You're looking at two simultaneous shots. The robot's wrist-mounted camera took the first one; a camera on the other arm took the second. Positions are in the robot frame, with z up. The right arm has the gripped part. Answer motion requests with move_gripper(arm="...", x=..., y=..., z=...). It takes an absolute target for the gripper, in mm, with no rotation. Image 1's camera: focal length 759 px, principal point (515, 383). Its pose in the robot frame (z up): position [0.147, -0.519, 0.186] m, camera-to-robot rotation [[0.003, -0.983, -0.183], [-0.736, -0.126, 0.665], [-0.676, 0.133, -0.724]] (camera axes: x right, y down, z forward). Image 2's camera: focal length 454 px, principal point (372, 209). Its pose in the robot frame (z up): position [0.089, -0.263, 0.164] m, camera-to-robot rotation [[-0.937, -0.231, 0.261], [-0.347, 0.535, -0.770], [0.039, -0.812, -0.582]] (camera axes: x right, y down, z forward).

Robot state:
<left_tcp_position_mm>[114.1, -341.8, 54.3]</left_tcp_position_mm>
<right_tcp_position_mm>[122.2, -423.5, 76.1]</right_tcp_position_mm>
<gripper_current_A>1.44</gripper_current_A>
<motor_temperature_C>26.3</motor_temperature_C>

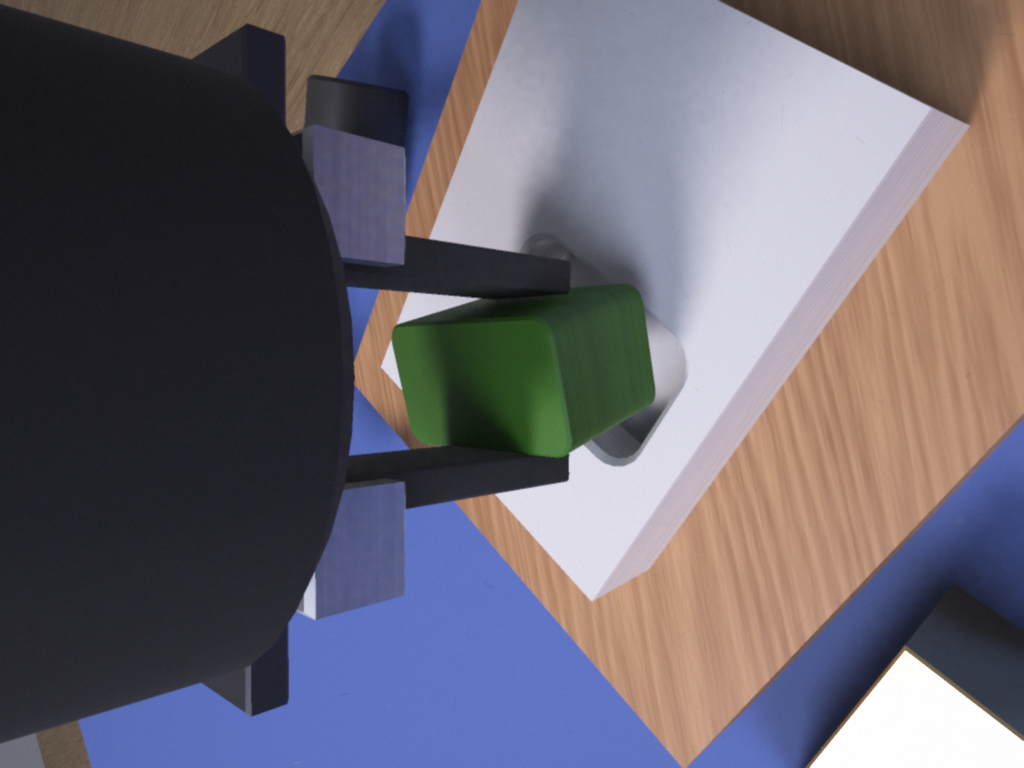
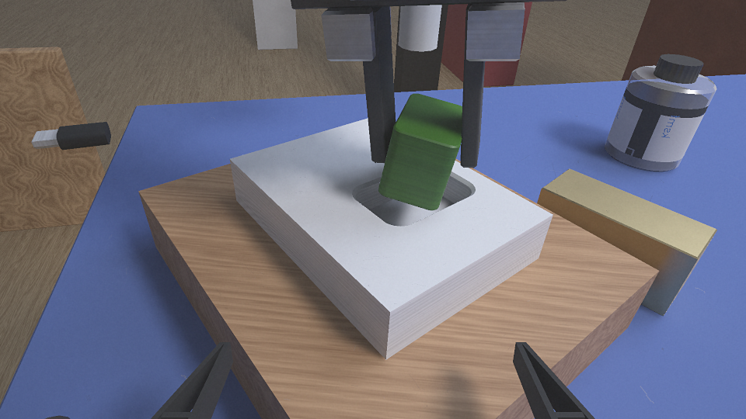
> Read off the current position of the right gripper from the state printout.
[122.2, -423.5, 76.1]
